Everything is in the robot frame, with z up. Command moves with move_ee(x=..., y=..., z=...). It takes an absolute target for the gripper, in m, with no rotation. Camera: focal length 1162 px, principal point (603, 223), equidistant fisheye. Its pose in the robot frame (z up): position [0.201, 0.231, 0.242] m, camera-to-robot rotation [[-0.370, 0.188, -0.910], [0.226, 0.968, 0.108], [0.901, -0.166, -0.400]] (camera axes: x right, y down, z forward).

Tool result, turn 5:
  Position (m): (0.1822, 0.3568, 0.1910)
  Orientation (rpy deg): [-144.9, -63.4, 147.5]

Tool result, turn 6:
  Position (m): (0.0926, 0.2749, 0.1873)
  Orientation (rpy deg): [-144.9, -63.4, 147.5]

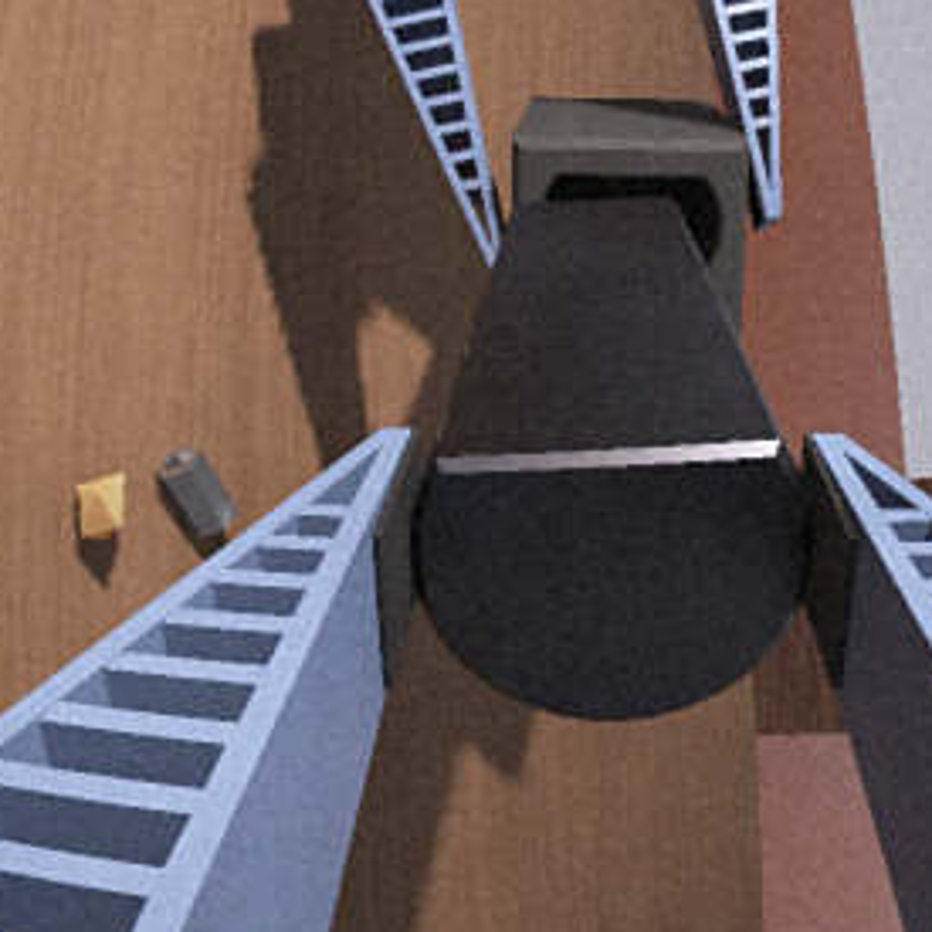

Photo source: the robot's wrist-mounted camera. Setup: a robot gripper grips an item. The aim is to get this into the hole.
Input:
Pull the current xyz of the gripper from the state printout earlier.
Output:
(0.0926, 0.2749, 0.1873)
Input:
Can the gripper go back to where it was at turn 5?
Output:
move_ee(x=0.1822, y=0.3568, z=0.1910)
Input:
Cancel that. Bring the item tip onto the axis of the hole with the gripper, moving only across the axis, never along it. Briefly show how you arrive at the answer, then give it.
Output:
Now at (0.0926, 0.2749, 0.1873)
Move by (-0.0030, -0.0005, 0.0078)
x: 0.0926 - 0.0030 = 0.0896
y: 0.2749 - 0.0005 = 0.2744
z: 0.1873 + 0.0078 = 0.1951
Answer: move_ee(x=0.0896, y=0.2744, z=0.1951)
